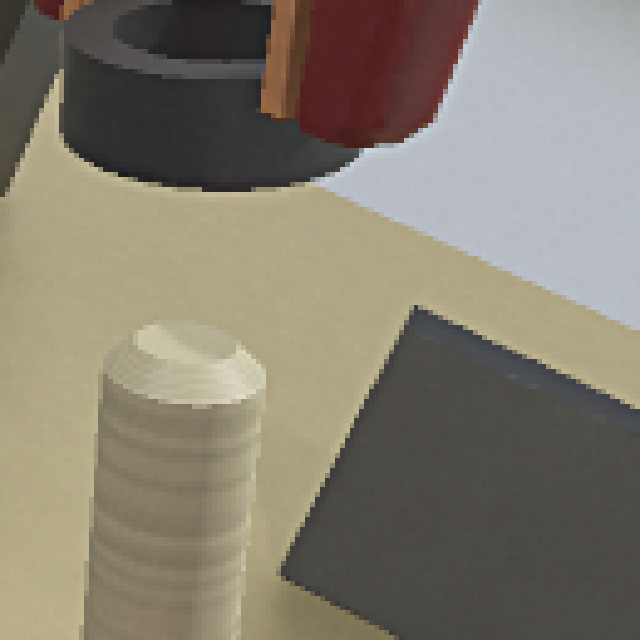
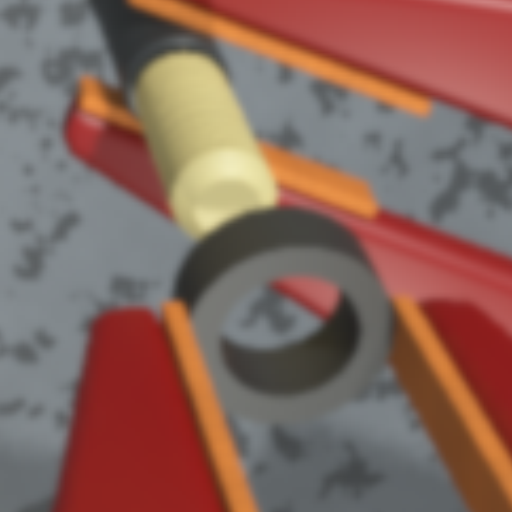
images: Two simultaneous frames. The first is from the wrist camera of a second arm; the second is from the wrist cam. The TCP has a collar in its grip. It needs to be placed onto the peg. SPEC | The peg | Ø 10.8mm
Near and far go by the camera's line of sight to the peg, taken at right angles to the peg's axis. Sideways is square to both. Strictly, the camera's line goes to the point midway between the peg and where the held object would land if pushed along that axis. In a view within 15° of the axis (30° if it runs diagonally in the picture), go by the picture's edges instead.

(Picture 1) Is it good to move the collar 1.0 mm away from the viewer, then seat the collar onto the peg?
Not yet. Tilt the collar's back end 2 deg to the right and 2 deg away from the viewer, pivoting on its leading end. Then make that move, and guide it straight on.
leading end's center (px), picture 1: (209, 136)
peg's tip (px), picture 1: (185, 342)
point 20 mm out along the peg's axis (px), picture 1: (212, 60)
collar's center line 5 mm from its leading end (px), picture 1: (213, 63)
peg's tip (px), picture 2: (228, 207)
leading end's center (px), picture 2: (271, 290)
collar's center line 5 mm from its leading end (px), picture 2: (284, 322)
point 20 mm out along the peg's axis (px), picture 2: (273, 315)
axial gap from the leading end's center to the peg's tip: 15.2 mm
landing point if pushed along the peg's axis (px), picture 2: (237, 211)
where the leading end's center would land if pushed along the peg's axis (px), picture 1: (189, 349)
